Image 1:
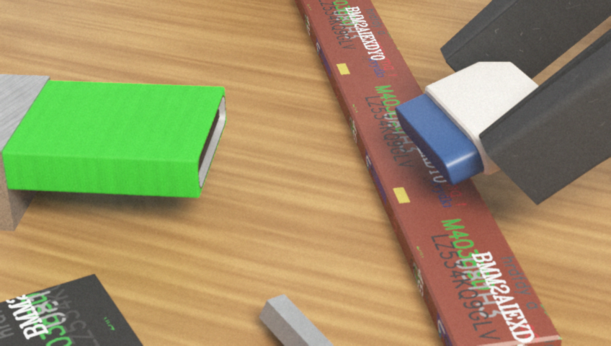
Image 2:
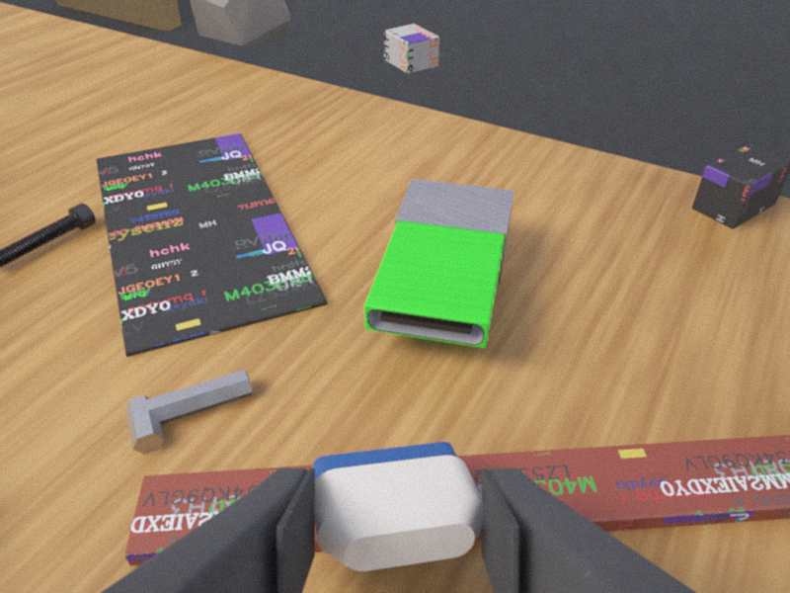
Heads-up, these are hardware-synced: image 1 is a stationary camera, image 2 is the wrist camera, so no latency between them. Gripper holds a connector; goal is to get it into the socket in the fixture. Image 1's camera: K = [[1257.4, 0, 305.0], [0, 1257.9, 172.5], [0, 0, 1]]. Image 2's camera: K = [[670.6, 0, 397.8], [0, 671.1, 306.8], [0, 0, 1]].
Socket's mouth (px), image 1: (212, 140)
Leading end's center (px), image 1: (421, 145)
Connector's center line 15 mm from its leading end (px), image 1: (479, 118)
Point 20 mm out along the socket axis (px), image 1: (296, 143)
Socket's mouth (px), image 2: (424, 327)
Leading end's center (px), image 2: (384, 460)
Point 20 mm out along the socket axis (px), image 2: (411, 375)
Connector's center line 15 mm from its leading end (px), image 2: (396, 501)
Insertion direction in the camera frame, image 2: [0.22, -0.64, 0.74]
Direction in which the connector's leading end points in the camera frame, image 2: [-0.20, -0.39, 0.90]
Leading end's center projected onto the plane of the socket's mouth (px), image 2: (423, 323)
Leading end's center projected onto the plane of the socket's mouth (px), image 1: (211, 136)

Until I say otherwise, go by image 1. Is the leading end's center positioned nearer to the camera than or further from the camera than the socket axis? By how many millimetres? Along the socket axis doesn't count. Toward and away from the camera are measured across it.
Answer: Nearer, 1.1 mm

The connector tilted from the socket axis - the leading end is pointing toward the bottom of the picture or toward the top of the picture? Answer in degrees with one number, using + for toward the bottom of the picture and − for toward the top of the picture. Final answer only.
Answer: 27

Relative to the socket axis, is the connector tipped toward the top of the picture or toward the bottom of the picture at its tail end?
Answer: Up

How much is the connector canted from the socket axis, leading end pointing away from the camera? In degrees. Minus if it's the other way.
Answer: -13

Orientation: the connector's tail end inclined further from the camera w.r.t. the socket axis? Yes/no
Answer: Yes

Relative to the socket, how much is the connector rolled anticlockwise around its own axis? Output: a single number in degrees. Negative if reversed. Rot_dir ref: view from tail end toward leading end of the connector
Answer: 0
